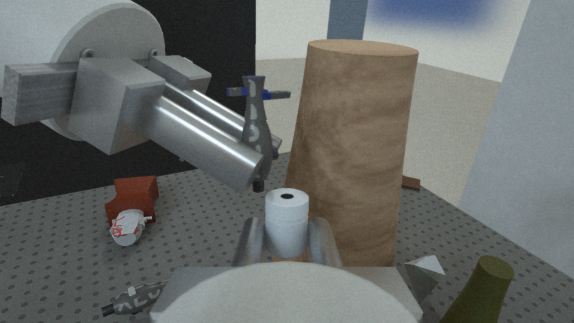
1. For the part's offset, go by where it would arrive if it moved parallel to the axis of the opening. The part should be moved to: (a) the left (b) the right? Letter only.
b

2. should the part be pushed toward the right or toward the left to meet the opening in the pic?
toward the right

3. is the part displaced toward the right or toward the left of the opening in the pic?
toward the left

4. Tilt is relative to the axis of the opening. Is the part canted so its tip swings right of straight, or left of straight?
Right

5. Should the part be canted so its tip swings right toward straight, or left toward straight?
Left

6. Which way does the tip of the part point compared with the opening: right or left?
Right
